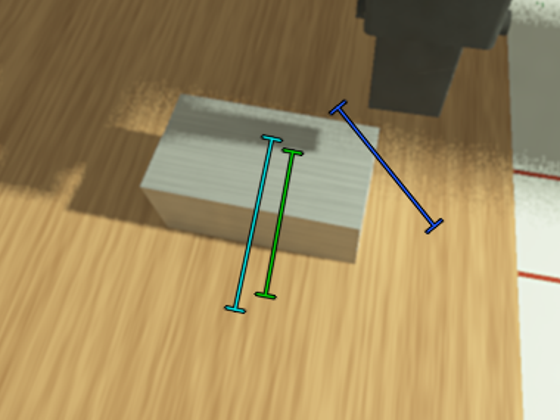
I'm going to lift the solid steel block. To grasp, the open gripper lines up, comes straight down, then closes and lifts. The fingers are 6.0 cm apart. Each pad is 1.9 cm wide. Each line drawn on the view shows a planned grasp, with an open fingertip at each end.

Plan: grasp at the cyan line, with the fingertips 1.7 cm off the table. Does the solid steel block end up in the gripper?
No
